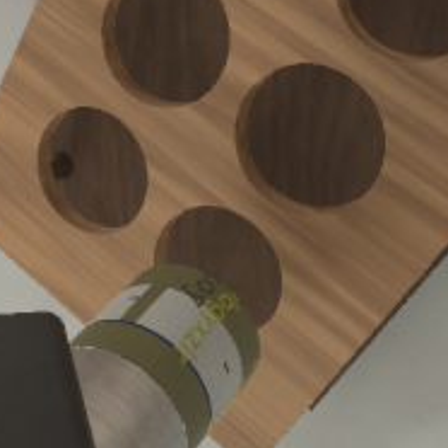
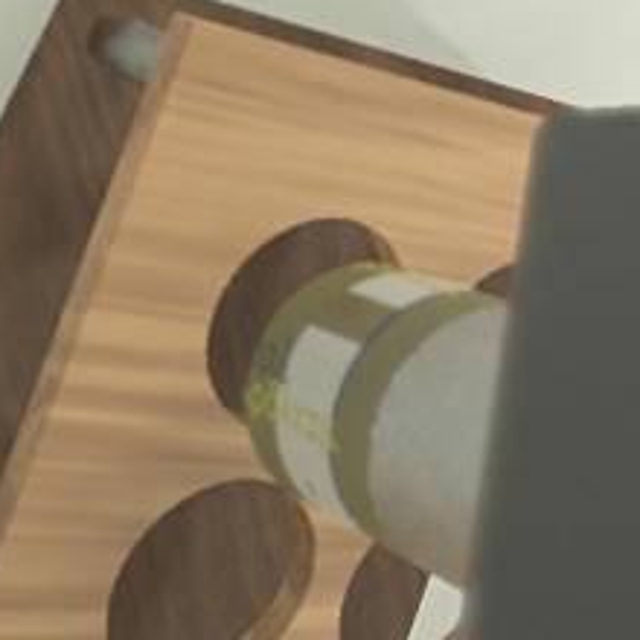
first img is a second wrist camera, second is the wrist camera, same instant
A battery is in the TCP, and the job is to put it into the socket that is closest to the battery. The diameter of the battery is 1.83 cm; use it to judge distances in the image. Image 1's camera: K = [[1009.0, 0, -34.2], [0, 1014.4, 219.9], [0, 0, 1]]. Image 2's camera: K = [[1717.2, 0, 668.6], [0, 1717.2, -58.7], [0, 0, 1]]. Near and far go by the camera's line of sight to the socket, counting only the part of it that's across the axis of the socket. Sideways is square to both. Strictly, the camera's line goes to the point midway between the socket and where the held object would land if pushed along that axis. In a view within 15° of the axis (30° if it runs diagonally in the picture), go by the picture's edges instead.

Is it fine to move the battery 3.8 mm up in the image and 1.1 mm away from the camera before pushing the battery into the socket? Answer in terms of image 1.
Not yet. Swing the battery's back end 8° up in the image and 8° toward the camera, pivoting on its leading end. Then make that move, and push it straight in.
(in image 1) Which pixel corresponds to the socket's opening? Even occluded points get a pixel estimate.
(215, 273)
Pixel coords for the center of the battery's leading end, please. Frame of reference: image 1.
(191, 327)
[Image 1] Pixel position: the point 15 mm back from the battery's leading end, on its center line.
(130, 396)
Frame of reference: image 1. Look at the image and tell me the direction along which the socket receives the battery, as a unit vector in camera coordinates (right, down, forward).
[0.63, -0.28, 0.72]
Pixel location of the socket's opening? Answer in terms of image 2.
(310, 325)
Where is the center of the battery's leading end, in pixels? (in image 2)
(355, 381)
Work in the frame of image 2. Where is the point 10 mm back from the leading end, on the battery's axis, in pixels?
(422, 411)
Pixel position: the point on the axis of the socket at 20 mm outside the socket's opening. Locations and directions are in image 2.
(443, 421)
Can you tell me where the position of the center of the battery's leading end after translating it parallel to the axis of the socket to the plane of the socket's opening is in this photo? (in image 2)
(270, 319)
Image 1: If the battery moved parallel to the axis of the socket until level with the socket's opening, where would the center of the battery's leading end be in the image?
(238, 292)
